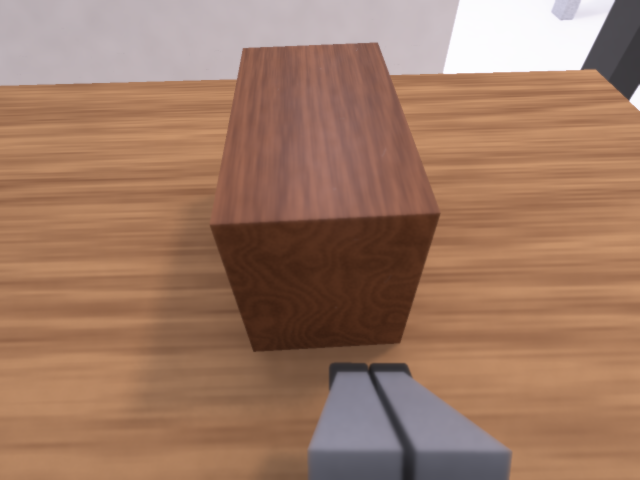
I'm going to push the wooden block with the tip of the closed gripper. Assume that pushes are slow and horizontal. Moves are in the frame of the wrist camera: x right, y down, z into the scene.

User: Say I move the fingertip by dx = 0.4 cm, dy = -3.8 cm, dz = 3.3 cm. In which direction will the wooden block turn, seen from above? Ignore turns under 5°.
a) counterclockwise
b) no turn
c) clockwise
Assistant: a
